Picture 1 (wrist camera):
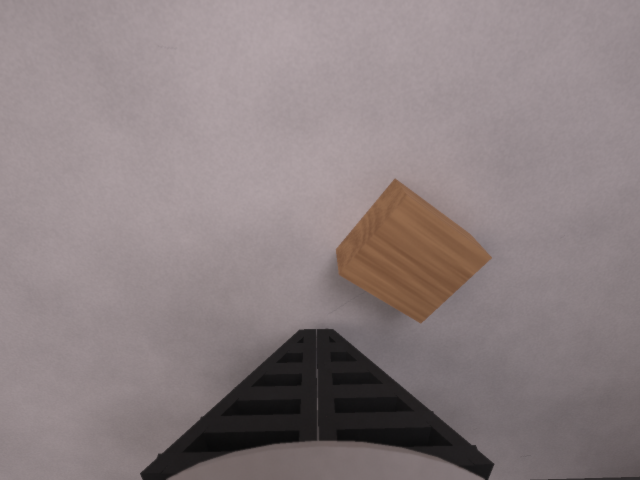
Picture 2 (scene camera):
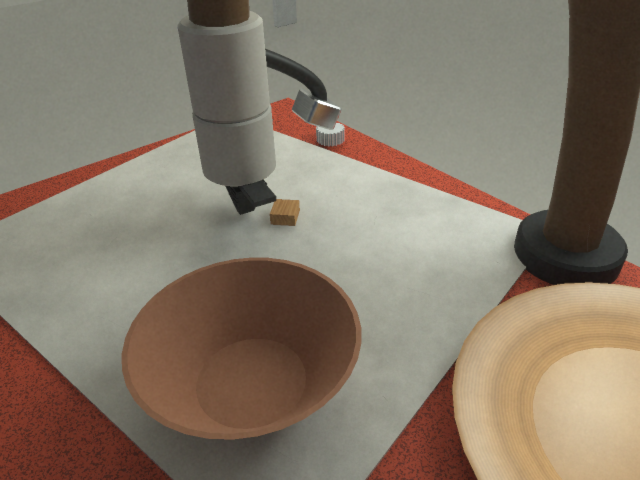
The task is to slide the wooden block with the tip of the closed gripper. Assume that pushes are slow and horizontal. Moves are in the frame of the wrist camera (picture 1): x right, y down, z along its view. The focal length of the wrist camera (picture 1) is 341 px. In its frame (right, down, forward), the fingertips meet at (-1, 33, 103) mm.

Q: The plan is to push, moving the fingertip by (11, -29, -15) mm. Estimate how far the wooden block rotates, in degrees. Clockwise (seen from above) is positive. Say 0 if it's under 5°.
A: 39
